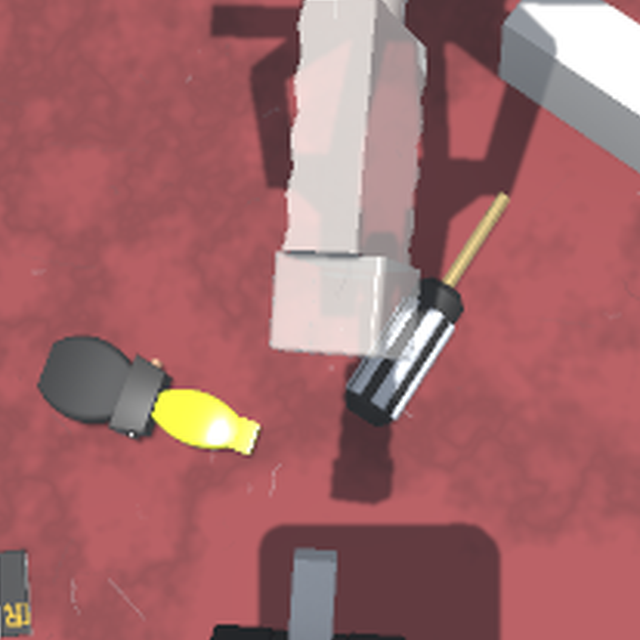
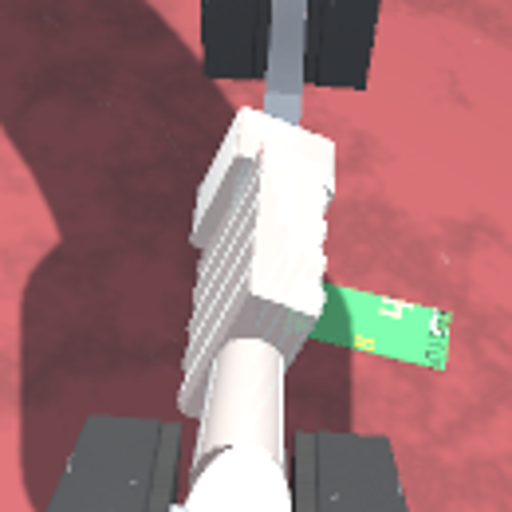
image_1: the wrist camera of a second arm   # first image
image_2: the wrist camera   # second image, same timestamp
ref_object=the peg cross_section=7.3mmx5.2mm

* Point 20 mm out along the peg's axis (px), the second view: (276, 196)
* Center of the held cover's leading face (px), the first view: (343, 355)
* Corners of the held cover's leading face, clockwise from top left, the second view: (242, 103), (338, 141), (288, 228), (196, 193)
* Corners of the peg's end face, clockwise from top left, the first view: (295, 548), (336, 550), (337, 562), (293, 559)
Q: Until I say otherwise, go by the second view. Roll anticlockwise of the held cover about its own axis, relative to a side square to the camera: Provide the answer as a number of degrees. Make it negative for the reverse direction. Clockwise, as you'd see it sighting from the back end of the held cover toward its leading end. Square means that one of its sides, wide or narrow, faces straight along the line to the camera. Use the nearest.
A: -19
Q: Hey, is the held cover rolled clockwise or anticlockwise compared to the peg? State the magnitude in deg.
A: Clockwise, 20°
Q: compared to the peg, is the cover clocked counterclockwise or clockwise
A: clockwise
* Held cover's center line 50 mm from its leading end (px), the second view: (238, 461)
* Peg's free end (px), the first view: (315, 555)
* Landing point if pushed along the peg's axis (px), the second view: (274, 70)
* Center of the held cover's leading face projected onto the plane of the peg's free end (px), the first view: (328, 567)
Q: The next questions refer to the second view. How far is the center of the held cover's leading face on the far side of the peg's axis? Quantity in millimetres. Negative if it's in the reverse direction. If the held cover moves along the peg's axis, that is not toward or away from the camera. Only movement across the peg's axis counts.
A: -7.3
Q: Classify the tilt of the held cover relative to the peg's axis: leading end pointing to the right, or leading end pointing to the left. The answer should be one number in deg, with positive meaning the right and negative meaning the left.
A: 1
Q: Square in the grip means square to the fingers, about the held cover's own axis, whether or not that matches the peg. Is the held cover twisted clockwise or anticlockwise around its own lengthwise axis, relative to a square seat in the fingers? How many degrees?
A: Clockwise, 20°
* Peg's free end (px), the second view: (281, 116)
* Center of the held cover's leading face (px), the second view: (266, 168)
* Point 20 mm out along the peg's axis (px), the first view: (326, 391)
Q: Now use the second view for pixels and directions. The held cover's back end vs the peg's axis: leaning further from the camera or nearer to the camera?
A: Further
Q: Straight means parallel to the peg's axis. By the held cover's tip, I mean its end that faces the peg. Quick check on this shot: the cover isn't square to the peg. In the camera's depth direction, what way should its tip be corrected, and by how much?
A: Away from the camera, 2°
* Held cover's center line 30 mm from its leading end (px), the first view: (364, 83)
